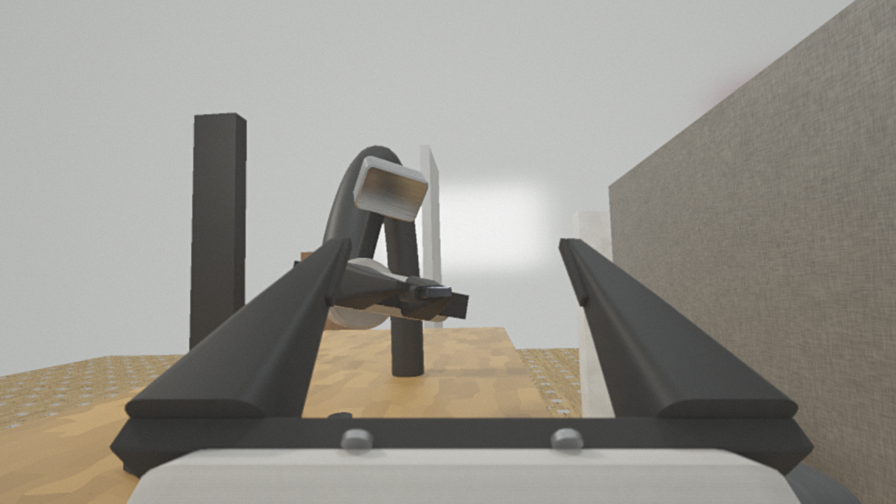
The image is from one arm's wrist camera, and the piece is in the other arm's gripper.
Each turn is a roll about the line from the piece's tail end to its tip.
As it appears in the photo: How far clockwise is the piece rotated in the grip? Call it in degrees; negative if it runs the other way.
-12

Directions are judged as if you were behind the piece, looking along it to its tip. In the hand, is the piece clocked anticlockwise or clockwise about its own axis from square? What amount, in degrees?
Clockwise, 12°

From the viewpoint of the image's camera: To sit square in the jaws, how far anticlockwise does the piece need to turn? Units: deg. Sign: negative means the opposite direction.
-12
